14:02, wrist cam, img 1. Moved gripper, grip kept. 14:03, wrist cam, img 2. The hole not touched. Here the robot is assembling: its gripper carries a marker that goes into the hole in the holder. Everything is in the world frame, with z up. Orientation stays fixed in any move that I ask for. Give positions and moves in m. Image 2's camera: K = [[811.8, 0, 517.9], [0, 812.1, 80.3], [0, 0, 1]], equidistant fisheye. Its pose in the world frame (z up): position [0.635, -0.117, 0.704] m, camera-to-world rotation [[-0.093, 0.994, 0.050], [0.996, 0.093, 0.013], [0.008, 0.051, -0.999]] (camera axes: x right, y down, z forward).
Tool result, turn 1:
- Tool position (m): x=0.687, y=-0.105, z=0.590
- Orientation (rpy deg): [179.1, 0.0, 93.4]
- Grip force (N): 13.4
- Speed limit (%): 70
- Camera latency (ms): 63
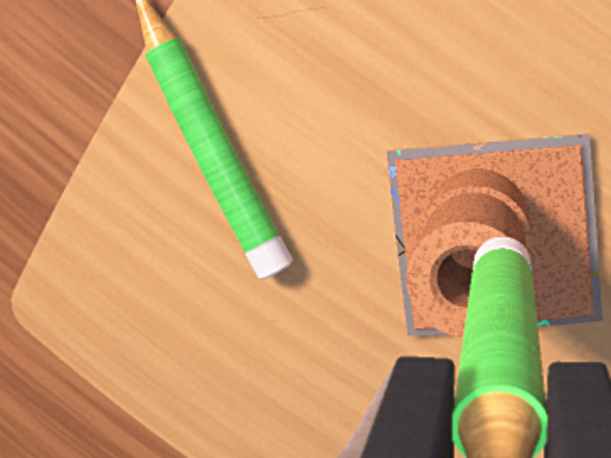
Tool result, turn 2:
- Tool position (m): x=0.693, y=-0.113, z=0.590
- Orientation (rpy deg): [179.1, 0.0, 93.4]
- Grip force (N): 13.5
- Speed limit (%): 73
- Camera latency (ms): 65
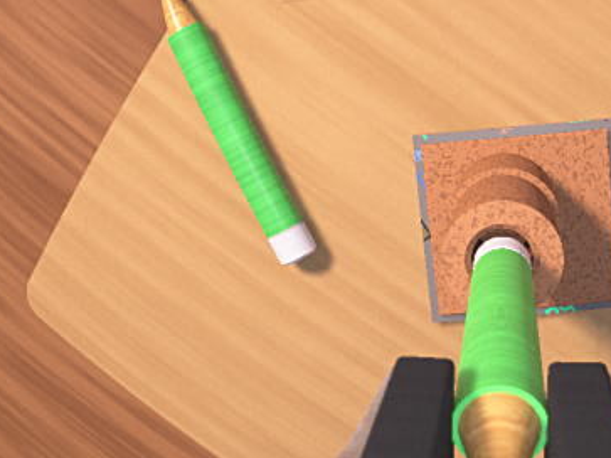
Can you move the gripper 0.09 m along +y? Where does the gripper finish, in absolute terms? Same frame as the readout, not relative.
x=0.693, y=-0.023, z=0.590
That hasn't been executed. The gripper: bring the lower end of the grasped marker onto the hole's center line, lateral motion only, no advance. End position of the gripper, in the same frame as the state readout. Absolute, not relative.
x=0.693, y=-0.113, z=0.590
